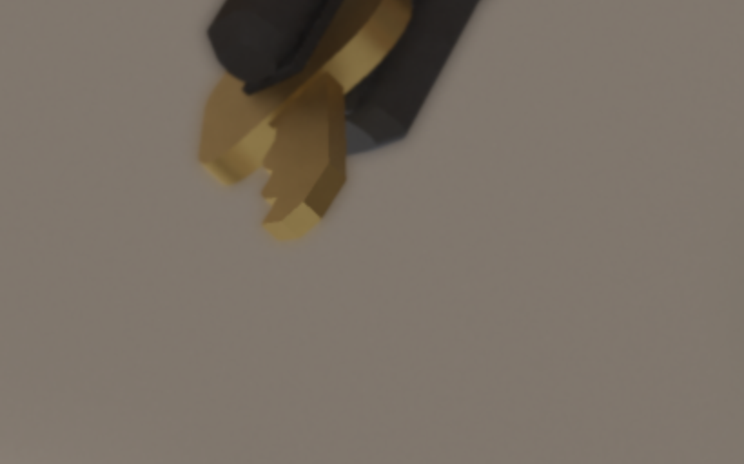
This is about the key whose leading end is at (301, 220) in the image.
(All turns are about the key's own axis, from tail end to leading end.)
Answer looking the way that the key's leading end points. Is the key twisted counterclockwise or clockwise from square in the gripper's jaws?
Counterclockwise

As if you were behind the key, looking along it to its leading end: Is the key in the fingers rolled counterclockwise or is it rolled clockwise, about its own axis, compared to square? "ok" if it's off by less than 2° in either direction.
Counterclockwise

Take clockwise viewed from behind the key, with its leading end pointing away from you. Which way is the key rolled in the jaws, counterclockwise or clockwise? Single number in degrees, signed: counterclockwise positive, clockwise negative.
6

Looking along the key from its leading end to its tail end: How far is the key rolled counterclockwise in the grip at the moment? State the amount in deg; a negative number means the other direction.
-6
